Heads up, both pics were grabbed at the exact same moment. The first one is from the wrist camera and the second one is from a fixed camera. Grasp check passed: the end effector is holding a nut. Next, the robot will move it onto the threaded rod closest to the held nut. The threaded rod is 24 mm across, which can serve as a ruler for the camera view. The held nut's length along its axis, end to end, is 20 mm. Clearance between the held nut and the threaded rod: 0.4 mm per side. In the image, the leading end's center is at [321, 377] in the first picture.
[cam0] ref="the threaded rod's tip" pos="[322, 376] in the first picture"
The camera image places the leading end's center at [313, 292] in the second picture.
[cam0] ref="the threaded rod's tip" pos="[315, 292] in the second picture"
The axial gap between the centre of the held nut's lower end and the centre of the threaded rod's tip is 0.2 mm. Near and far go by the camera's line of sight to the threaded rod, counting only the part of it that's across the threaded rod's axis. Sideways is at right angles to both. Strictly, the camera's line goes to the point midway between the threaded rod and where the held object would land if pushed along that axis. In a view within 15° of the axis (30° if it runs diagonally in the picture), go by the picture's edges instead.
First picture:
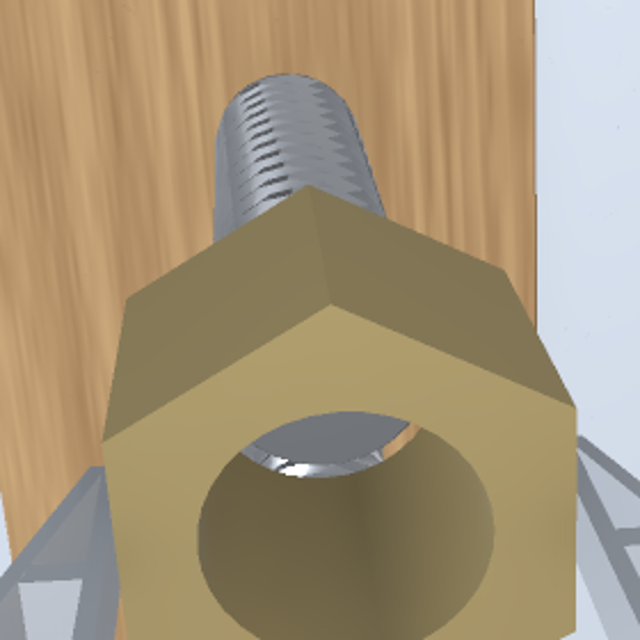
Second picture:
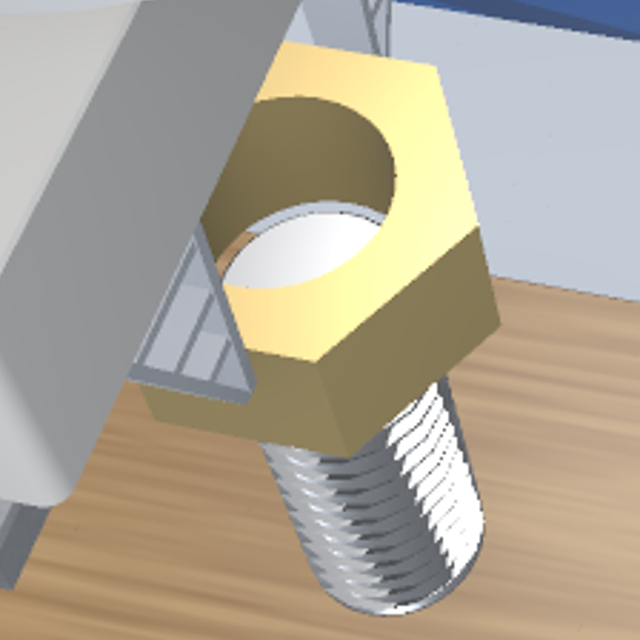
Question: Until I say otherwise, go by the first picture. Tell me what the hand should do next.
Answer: It's lined up and straight, so push it straight on.
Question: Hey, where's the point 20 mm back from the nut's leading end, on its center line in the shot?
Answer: [345, 536]
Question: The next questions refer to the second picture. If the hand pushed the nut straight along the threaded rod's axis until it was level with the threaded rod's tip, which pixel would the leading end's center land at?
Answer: [314, 293]
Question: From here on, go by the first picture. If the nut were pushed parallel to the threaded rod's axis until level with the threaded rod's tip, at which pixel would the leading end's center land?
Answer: [320, 375]
